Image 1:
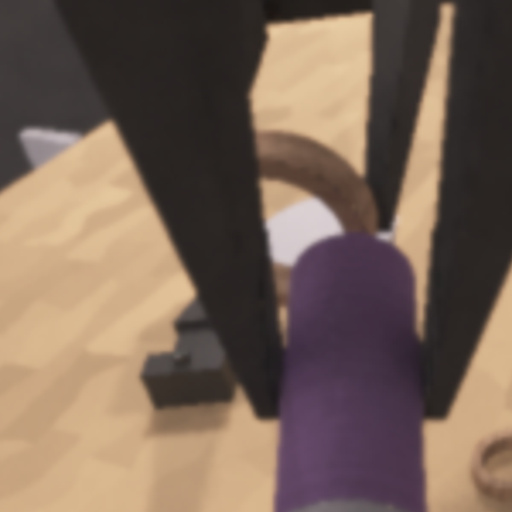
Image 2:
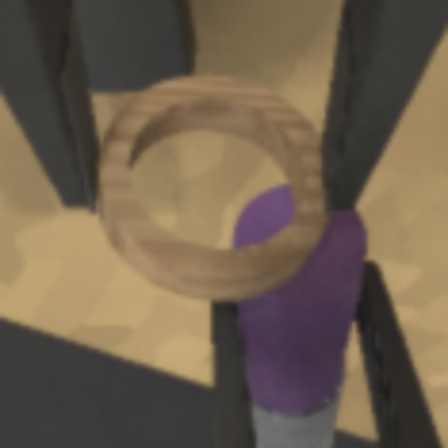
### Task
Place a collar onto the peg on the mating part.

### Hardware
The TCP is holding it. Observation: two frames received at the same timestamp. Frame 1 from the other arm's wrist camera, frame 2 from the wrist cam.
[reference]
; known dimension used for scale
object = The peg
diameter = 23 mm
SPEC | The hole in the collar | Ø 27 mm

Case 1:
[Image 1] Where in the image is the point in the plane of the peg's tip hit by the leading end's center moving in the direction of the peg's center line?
[273, 290]
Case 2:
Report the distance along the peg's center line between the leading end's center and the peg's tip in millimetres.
14 mm
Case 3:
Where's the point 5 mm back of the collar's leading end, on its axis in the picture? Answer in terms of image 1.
[284, 223]
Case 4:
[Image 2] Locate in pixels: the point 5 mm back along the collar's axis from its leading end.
[215, 182]
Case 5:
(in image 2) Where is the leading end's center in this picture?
[210, 200]
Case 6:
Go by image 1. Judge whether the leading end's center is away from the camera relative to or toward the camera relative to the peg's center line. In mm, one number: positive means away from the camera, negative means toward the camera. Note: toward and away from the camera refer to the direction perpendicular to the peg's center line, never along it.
3
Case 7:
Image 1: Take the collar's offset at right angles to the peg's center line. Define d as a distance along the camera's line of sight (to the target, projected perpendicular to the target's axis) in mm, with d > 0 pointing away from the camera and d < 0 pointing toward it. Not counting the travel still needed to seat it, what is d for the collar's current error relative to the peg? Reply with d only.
3
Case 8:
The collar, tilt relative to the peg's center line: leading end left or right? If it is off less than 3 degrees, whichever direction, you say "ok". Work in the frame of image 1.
left
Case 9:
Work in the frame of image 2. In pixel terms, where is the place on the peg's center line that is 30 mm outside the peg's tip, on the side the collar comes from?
[307, 133]
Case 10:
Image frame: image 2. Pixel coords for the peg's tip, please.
[299, 239]
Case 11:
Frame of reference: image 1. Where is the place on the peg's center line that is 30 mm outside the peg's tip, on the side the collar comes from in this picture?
[353, 181]
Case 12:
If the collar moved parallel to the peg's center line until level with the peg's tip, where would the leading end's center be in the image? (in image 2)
[214, 243]
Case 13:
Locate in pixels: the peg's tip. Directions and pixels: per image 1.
[352, 284]
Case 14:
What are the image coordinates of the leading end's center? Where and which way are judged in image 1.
[277, 240]
